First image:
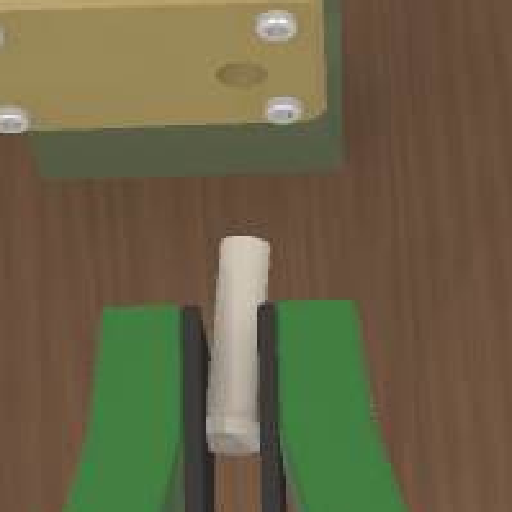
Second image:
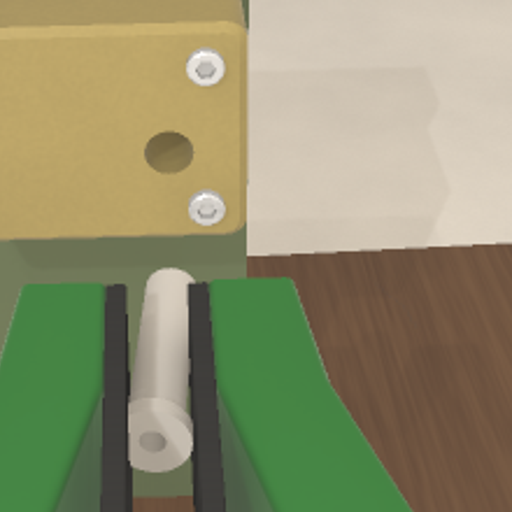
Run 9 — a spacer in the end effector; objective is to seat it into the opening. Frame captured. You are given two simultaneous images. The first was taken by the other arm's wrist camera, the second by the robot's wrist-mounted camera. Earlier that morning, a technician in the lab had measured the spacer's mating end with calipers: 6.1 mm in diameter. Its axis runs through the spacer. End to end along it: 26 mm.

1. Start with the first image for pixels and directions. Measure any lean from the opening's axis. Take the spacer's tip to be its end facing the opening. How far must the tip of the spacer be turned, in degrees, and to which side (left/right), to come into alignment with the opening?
5.8 degrees, left
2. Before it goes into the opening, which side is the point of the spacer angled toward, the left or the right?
It's angled toward the right.
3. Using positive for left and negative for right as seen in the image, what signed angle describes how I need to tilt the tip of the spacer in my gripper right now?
5.8°
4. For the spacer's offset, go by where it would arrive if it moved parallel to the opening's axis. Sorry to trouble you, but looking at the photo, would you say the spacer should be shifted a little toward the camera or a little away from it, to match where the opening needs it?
toward
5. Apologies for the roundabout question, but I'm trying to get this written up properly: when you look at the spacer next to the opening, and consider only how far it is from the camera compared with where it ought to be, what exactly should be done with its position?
Move it closer to the camera
